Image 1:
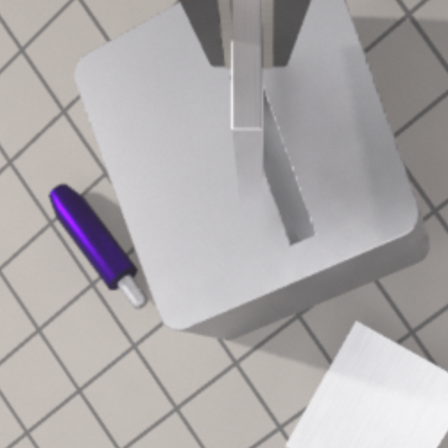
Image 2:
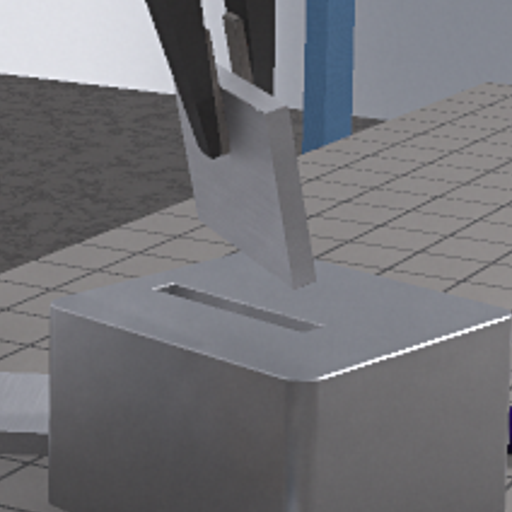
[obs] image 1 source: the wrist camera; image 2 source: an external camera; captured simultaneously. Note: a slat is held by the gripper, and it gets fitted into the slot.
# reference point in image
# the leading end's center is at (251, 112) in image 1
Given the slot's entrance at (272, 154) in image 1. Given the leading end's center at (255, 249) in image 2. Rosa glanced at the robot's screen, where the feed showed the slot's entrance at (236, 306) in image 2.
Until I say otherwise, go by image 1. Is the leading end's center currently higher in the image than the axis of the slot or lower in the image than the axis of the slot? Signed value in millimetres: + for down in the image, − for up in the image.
-5.9
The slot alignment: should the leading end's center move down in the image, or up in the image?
down
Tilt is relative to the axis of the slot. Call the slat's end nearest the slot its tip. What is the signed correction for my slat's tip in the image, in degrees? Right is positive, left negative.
15°
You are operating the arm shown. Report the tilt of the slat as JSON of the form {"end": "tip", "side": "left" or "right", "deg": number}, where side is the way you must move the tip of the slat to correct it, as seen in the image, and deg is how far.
{"end": "tip", "side": "right", "deg": 15}
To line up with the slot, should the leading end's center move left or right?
right
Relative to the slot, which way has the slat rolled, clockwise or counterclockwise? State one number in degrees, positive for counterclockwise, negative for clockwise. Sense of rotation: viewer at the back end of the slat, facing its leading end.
-20
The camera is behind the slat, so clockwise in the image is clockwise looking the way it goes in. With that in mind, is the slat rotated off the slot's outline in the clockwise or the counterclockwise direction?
It's rotated off in the clockwise direction.
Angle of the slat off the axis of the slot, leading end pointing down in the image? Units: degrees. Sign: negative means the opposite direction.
7
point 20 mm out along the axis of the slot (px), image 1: (250, 130)
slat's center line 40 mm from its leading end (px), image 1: (247, 13)
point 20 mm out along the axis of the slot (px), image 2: (238, 218)
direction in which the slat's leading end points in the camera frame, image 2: [0.16, 0.93, 0.33]
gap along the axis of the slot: 14.2 mm
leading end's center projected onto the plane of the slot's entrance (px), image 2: (254, 313)
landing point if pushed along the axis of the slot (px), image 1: (267, 130)
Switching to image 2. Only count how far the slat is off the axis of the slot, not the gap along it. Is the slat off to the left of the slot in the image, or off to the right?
It's off to the right.
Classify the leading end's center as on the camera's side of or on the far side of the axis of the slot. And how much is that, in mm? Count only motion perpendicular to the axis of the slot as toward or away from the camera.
camera's side, 4.6 mm
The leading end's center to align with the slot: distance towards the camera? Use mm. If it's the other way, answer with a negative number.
-4.6
